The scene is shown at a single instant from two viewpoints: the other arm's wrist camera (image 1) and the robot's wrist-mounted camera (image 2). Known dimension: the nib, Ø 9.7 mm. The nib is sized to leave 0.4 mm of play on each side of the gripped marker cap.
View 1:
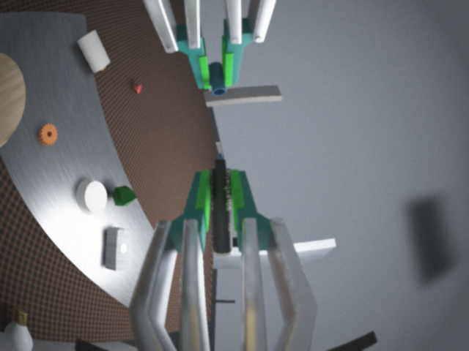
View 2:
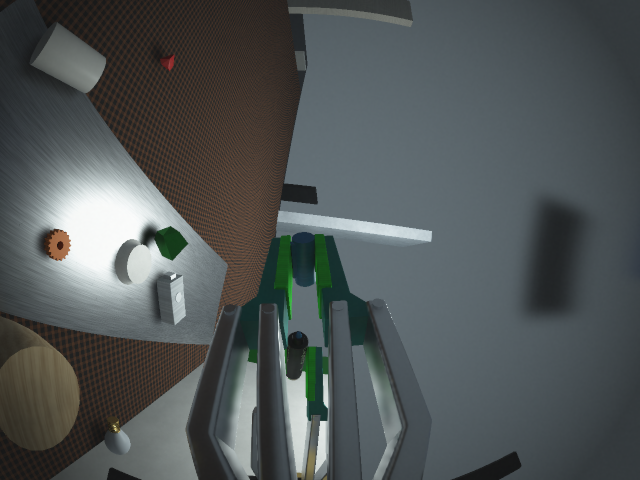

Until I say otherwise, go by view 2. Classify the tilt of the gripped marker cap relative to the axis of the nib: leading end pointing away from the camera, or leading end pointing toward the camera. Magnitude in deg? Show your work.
If it were straight, the gripped marker cap would be seen about 42° from end-on
It's seen about 51° from end-on
Its tail end leans 51 - 42 = 9° away from the camera, so its leading end points toward the camera
=> 9° toward
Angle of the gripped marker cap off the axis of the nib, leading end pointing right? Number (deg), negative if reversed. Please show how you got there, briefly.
Leading end at (305, 280)
20 mm back along its center line: (304, 252)
If it were straight, that would be at (308, 256)
The difference has a component of 5.5 px left
At about 1.82 px/mm, that's 5.5 / 1.82 = 3.0 mm
Its tail end leans asin(3.0 / 20) = 9° that way, so its leading end points right
=> 9
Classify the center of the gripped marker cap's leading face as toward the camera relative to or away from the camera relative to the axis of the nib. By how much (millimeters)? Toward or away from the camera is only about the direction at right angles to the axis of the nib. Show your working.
View 2: leading end at (305, 280), nib at (299, 332)
View 1: leading end at (219, 92), nib at (220, 153)
Let g be the gap along the axis, d the offset away from view 2's camera, and s the offset to the right in view 2
s ≈ -0.8 mm
In view 2 it looks 31.4 mm out along the axis: 0.51 g + 0.86 d = 31.4
In view 1 it looks 52.4 mm out along the axis: 1.0 g - 0.05 d + 0.01 s = 52.4
Solving: g = 52.7 mm, d = 5.3 mm
=> 5.3 mm away
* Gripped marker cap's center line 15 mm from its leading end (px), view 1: (217, 78)
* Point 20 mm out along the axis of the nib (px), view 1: (219, 128)
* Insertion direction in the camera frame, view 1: [0.02, 1.00, 0.07]
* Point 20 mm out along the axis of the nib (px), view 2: (301, 318)
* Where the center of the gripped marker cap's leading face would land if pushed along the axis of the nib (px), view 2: (298, 326)
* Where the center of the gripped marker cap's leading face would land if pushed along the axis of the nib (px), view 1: (219, 153)
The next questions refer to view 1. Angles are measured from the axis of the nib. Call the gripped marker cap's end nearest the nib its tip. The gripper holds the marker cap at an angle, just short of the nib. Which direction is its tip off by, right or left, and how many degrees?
Right, 8 degrees
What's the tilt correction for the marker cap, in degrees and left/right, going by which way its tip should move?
8° left
